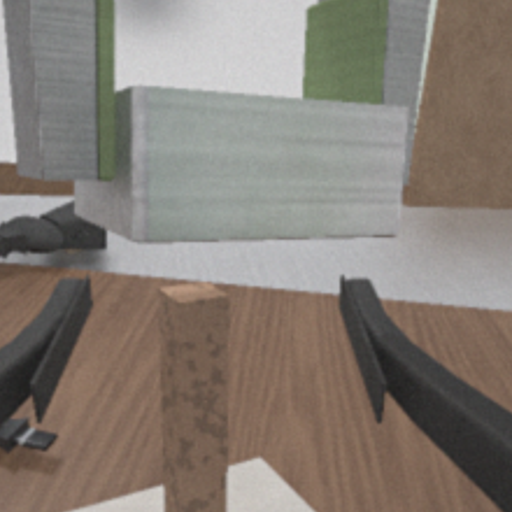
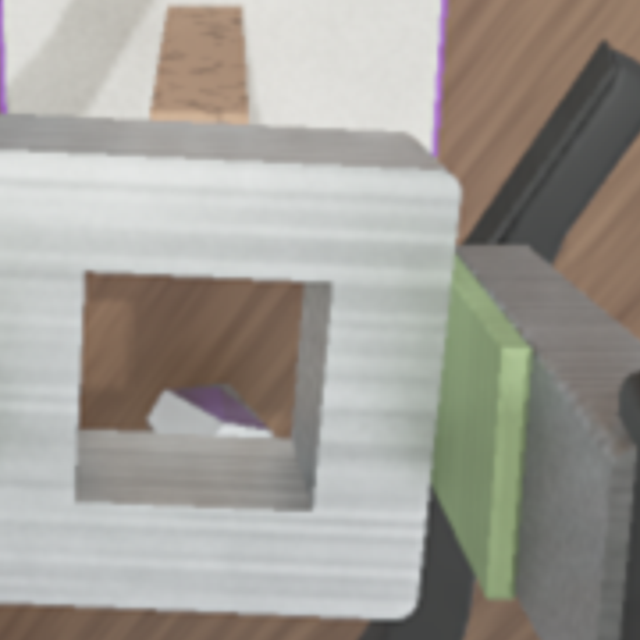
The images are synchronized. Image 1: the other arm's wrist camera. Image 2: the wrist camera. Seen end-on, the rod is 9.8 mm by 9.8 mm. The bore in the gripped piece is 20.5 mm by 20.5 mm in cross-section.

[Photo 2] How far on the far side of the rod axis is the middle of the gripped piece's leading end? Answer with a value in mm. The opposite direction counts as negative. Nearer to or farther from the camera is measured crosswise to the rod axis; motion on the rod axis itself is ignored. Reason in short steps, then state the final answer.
Photo 2: leading end at (191, 331), rod at (198, 159)
Photo 1: leading end at (222, 224), rod at (193, 291)
Let g be the gap along the axis, d the offset away from photo 2's camera, and s the offset to the right in photo 2
s ≈ 0.1 mm
In photo 2 it looks 16.1 mm out along the axis: 0.27 g + 0.96 d = 16.1
In photo 1 it looks 10.7 mm out along the axis: 0.95 g - 0.28 d + 0.11 s = 10.7
Solving: g = 15.0 mm, d = 12.6 mm
So: +12.6

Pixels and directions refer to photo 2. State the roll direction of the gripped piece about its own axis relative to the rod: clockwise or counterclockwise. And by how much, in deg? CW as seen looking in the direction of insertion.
Clockwise, 3°

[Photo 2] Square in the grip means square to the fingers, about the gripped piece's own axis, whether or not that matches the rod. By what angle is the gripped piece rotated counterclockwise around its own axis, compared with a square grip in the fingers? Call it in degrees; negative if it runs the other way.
-3

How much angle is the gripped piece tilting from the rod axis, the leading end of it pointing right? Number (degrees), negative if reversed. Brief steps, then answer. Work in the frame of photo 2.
Leading end at (191, 331)
10 mm back along its center line: (196, 364)
If it were straight, that would be at (189, 372)
The difference has a component of 6.8 px right
At about 11.3 px/mm, that's 6.8 / 11.3 = 0.6 mm
Its rear end leans asin(0.6 / 10) = 3° that way, so its leading end points left
So: -3

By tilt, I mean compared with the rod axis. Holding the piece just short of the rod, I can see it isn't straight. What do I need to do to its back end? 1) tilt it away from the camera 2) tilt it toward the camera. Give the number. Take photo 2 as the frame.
1

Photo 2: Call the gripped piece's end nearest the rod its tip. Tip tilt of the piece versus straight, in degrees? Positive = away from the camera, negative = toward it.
+4°
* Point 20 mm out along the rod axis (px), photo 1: (192, 182)
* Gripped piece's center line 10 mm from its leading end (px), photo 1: (224, 160)
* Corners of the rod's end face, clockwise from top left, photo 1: (158, 288), (206, 281), (229, 295), (178, 303)
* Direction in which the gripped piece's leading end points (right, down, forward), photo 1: [-0.03, 0.98, 0.18]
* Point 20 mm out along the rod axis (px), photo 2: (195, 220)
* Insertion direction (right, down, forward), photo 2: [0.07, -0.36, 0.93]
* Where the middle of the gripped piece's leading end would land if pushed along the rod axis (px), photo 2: (193, 278)
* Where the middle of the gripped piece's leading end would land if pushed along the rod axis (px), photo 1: (221, 312)
